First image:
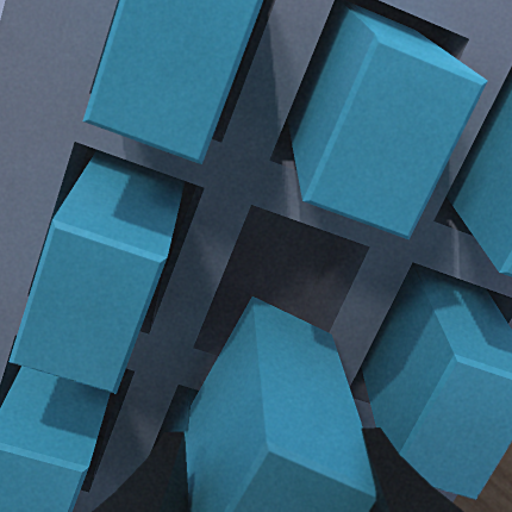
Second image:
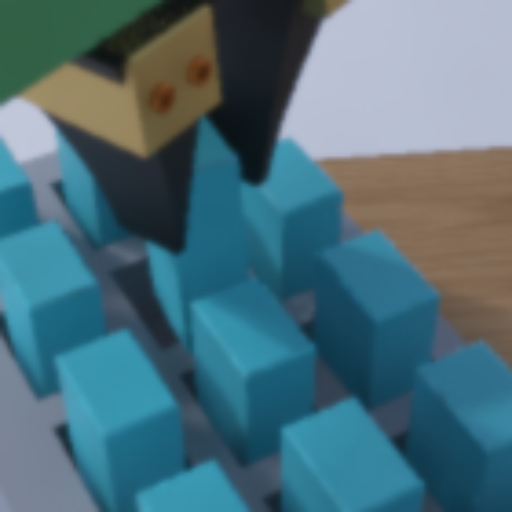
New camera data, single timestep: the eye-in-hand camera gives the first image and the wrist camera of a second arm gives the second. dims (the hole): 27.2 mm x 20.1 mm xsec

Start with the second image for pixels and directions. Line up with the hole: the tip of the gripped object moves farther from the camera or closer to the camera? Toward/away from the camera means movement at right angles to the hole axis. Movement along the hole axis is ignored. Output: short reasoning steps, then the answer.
The second image: tip at (204, 316), hole at (175, 293)
The first image: tip at (260, 368), hole at (279, 298)
Let g be the gap along the axis, d the offset away from the second image's camera, and s the offset to the right in the second image
s ≈ 5.8 mm
In the second image it looks -5.2 mm out along the axis: 0.71 g + 0.71 d - 0.01 s = -5.2
In the first image it looks 11.2 mm out along the axis: 0.46 g - 0.57 d + 0.68 s = 11.2
Solving: g = 3.0 mm, d = -10.3 mm
Answer: farther
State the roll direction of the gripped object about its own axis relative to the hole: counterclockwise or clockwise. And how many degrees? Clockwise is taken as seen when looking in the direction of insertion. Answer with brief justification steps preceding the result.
Across its tip, its midline runs from (174, 325) to (234, 306)
Matched to the hole, that would run from (176, 327) to (232, 304)
So it's rolled about 7° clockwise
Answer: clockwise, 7 deg
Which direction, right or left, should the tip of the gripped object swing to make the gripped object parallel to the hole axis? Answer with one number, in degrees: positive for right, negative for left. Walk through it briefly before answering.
Tip at (204, 316)
20 mm back along its center line: (194, 240)
If it were straight, that would be at (200, 246)
The difference has a component of 5.9 px left
At about 5.04 px/mm, that's 5.9 / 5.04 = 1.2 mm
Its rear end leans asin(1.2 / 20) = 3° that way, so its tip points right
Answer: -3
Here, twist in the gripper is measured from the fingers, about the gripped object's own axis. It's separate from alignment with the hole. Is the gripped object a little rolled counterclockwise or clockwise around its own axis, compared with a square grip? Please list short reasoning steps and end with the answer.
Across its tip, its midline runs from (174, 325) to (234, 306)
Square in the fingers, that would run from (183, 333) to (225, 299)
So it's rolled about 29° clockwise
Answer: clockwise
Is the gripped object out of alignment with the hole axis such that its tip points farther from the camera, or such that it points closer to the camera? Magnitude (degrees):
closer, 6 deg
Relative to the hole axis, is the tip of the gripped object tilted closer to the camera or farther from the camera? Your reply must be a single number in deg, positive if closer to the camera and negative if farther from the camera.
6
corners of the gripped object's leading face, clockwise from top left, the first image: (253, 299), (326, 334), (266, 433), (195, 402)
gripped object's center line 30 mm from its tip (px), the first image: (271, 475)
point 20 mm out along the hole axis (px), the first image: (284, 365)
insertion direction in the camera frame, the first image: [-0.05, -0.39, 0.92]
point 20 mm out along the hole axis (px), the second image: (170, 224)
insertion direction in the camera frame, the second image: [0.02, 0.69, 0.73]
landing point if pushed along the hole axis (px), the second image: (205, 325)
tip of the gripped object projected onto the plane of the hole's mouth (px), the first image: (260, 358)
